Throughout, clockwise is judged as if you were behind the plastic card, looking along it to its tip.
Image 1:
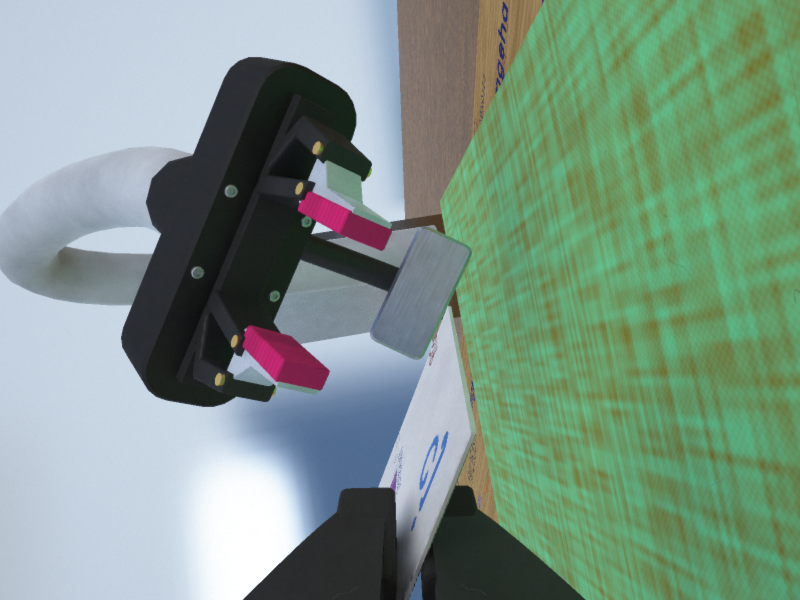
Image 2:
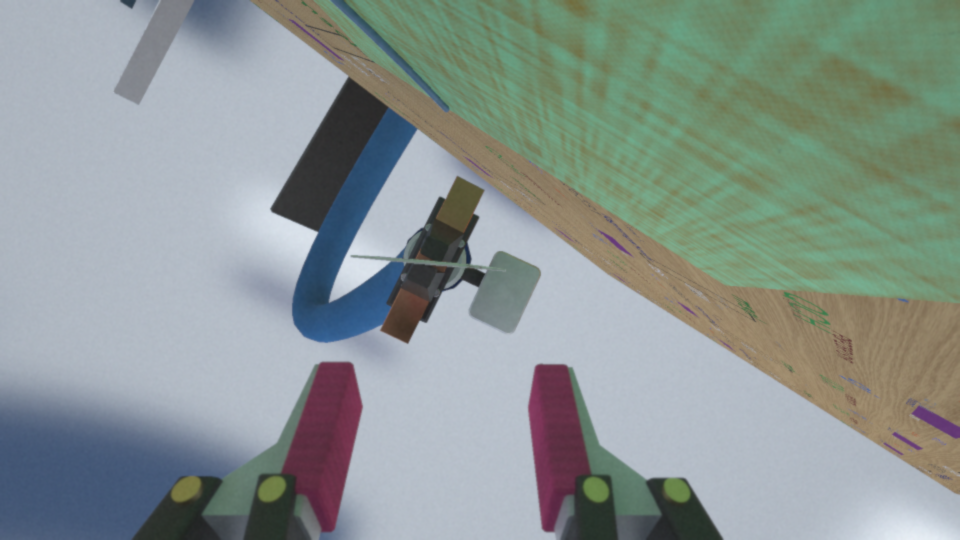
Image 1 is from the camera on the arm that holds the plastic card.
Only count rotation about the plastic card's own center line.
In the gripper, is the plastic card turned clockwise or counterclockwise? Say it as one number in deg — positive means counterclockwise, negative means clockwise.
-21
